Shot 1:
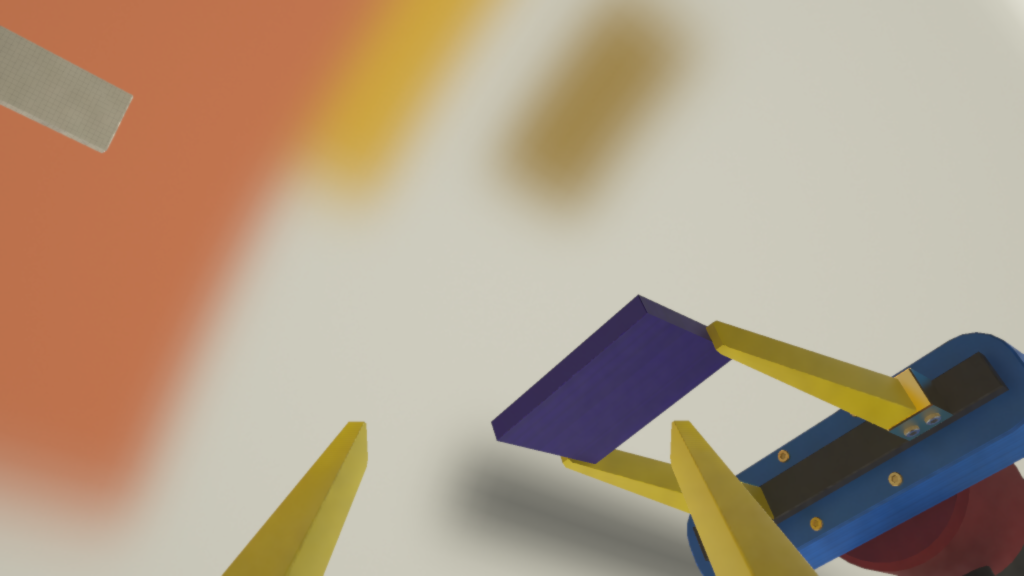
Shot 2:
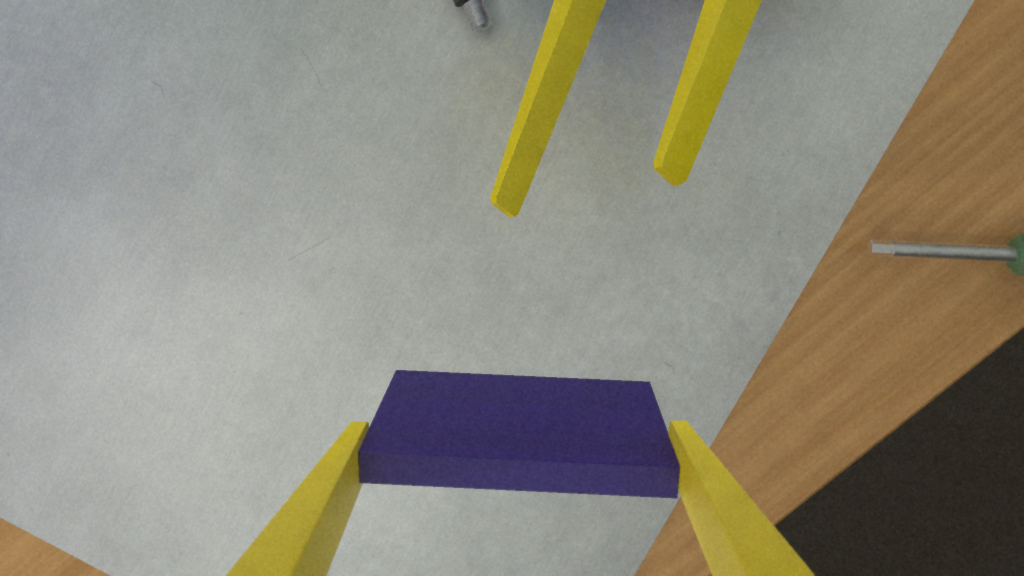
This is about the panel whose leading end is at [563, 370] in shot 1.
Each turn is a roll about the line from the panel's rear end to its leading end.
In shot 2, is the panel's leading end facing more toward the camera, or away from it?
Away
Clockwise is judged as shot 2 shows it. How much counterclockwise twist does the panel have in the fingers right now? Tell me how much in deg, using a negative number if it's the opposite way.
-3
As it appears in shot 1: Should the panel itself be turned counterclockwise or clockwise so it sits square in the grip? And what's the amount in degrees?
Clockwise, 3°
